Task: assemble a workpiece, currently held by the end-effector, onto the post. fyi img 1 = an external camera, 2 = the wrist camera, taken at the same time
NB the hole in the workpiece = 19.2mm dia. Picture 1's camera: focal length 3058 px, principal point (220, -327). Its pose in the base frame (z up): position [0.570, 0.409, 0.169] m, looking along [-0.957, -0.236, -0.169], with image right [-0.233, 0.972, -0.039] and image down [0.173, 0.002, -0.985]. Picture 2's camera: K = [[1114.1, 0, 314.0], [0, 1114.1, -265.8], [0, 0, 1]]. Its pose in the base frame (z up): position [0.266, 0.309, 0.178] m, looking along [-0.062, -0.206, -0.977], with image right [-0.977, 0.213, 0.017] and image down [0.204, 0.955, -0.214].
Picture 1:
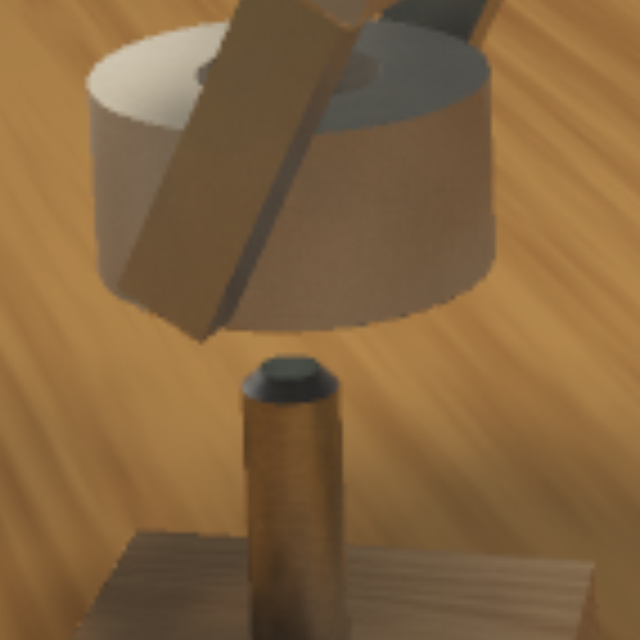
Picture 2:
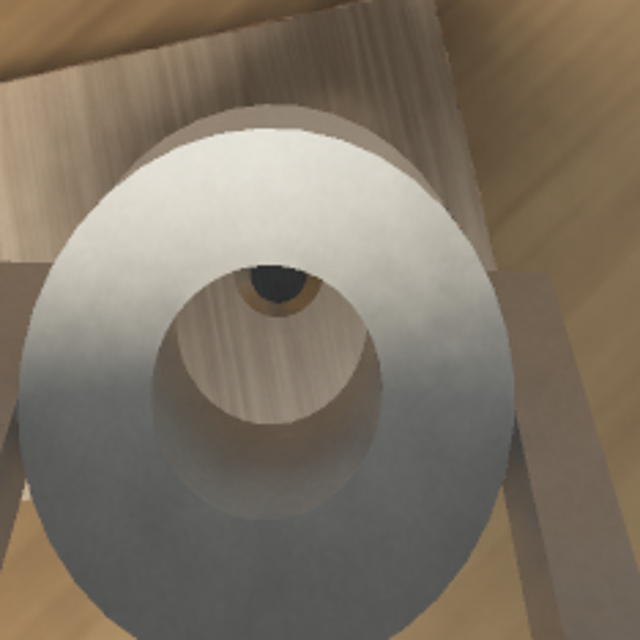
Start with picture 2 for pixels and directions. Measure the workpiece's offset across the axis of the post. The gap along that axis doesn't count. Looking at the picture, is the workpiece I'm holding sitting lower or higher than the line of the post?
lower
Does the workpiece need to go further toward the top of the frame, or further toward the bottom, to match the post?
Further toward the top
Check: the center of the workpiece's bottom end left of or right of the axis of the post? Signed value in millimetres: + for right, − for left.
-0.5
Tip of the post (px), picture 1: (289, 366)
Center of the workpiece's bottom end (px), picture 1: (296, 258)
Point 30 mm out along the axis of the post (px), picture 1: (279, 93)
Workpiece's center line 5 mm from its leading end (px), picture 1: (294, 212)
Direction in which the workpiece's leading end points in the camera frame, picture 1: [0.04, 0.99, 0.17]
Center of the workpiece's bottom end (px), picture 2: (271, 318)
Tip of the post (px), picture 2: (278, 272)
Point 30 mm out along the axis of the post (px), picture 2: (273, 362)
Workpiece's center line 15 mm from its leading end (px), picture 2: (268, 368)
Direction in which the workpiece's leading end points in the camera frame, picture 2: [-0.02, 0.22, 0.98]
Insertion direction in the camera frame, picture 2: [-0.02, 0.21, 0.98]
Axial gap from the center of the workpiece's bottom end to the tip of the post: 12.3 mm
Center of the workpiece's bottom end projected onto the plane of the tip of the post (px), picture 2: (274, 285)
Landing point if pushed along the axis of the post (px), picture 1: (300, 370)
